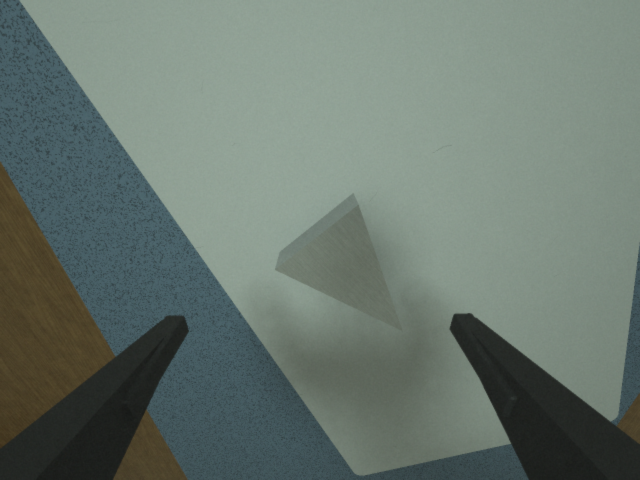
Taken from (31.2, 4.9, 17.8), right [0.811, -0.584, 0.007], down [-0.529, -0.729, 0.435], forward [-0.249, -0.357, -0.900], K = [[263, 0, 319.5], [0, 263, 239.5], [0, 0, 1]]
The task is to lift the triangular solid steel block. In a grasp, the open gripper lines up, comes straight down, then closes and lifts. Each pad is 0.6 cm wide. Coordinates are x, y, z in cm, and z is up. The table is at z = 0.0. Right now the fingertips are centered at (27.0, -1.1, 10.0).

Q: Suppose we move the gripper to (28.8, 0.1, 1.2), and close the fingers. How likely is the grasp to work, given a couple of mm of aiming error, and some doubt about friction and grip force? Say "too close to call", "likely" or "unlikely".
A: unlikely

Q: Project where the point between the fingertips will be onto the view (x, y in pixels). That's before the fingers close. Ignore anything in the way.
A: (332, 202)

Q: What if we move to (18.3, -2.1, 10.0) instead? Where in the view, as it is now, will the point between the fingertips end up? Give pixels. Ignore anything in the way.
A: (185, 416)

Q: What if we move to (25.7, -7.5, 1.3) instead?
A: (354, 301)

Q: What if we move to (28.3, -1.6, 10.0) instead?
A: (356, 314)

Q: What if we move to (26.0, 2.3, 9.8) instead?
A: (242, 274)
